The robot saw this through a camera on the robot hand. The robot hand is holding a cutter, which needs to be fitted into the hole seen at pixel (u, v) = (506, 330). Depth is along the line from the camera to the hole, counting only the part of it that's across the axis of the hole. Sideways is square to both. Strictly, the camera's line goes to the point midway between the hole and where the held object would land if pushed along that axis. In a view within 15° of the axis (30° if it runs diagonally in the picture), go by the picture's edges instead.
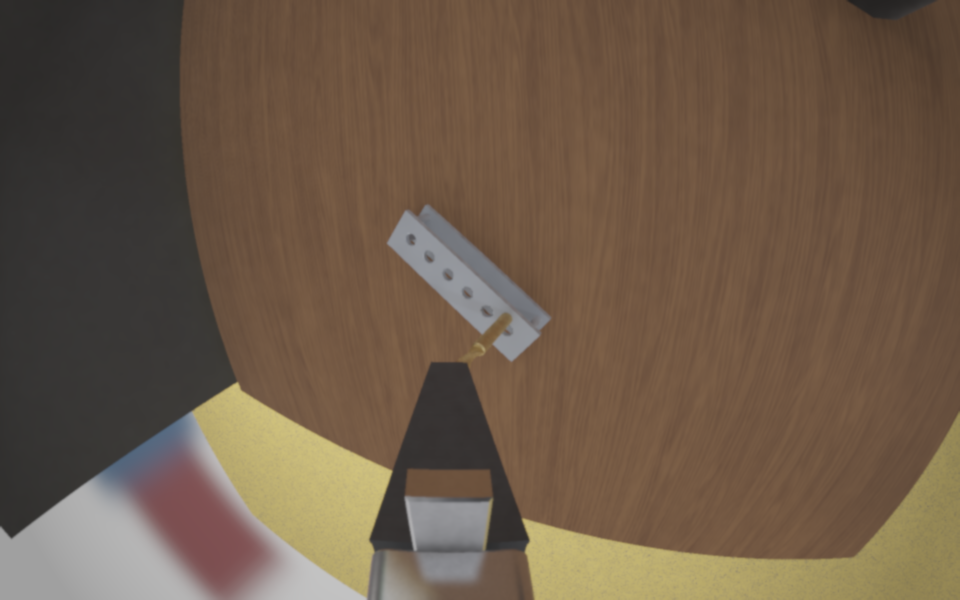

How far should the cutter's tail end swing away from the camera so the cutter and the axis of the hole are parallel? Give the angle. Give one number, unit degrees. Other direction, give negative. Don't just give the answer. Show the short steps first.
If it were straight, the cutter would be seen about 33° from end-on
It's seen about 33° from end-on
Its tail end leans 33 - 33 = 0°
Answer: 0
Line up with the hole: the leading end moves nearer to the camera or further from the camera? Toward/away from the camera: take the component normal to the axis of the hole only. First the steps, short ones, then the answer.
Leading end at (506,317), hole at (506,330)
Gap along the axis ≈ 0.2 mm
Pushed straight in, it lands at (507,317)
Its miss has a component of 9.7 px nearer to the camera
Scale that way ≈ 1.52 px/mm
Offset = 9.7 / 1.52 = 6.4 mm
Answer: further
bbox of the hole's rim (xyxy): [500, 324, 512, 336]
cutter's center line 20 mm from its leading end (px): (492,333)
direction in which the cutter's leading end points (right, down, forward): [0.42, -0.36, 0.83]
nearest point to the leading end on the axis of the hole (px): (506,330)
